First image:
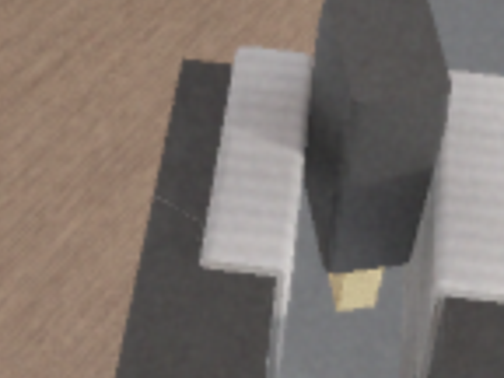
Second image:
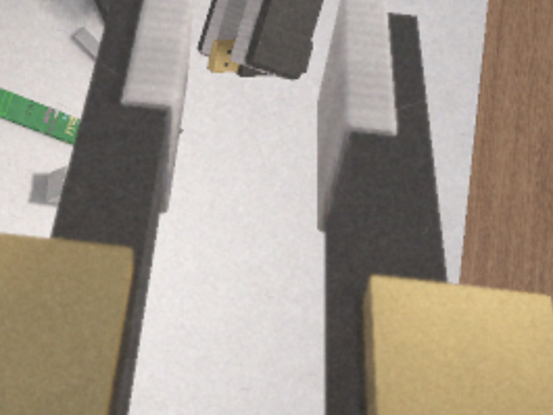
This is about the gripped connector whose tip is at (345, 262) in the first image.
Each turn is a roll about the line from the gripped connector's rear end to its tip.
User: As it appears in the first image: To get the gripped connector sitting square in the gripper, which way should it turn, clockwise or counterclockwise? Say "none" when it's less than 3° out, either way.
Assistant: clockwise
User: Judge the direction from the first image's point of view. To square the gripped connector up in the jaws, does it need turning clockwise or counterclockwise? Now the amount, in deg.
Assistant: 16° clockwise
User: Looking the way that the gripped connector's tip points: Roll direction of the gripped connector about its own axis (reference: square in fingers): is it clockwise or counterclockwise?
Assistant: counterclockwise
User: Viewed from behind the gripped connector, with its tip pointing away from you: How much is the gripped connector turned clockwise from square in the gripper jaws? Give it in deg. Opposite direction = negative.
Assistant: -16
